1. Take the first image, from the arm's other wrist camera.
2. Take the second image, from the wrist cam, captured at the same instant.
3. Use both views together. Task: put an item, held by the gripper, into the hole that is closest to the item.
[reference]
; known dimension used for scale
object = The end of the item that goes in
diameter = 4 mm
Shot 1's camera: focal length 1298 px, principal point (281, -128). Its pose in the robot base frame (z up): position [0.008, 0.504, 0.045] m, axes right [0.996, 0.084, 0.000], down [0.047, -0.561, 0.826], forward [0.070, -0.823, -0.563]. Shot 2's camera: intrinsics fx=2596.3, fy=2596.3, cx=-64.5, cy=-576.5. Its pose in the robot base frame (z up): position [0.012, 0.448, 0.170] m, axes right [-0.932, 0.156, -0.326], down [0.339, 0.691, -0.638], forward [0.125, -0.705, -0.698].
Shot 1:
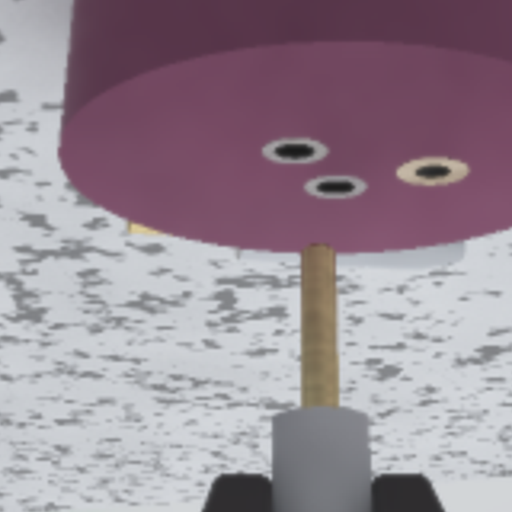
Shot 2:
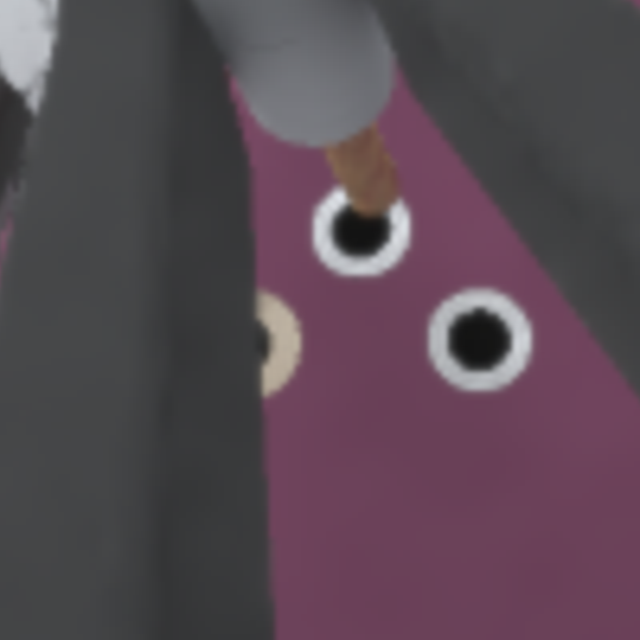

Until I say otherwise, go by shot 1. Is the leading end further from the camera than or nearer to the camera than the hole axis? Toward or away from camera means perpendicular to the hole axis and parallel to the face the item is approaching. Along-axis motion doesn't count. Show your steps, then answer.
Shot 1: leading end at (318, 247), hole at (335, 186)
Shot 2: leading end at (375, 192), hole at (361, 229)
Let g be the gap along the axis, d the offset away from shot 1's camera, and s the offset to the right in shot 1
s ≈ -2.1 mm
In shot 1 it looks 6.5 mm out along the axis: 0.94 g + 0.35 d = 6.5
In shot 2 it looks 1.8 mm out along the axis: 0.45 g + 0.89 d + 0.04 s = 1.8
Solving: g = 7.5 mm, d = -1.7 mm
Answer: Nearer
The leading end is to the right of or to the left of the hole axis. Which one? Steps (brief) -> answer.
Leading end at (318, 247), hole at (335, 186)
Gap along the axis ≈ 7.6 mm
Pushed straight in, it lands at (316, 181)
Its miss has a component of 18.4 px to the left
Scale that way ≈ 8.62 px/mm
Offset = 18.4 / 8.62 = 2.1 mm
Answer: Left
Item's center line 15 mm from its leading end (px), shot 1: (320, 387)
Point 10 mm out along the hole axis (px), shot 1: (337, 272)
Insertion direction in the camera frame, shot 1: [0.00, -0.83, 0.56]
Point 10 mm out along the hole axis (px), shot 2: (331, 169)
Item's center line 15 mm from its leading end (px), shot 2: (328, 94)
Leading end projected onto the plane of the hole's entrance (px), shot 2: (396, 237)
